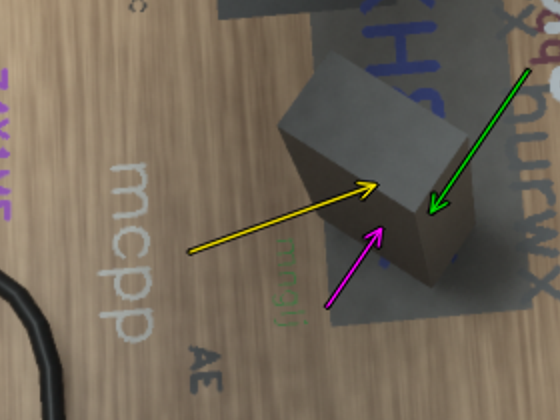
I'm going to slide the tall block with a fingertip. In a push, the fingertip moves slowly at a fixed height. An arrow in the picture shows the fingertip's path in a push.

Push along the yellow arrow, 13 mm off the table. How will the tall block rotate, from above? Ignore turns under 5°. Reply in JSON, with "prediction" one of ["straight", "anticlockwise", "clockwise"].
{"prediction": "clockwise"}
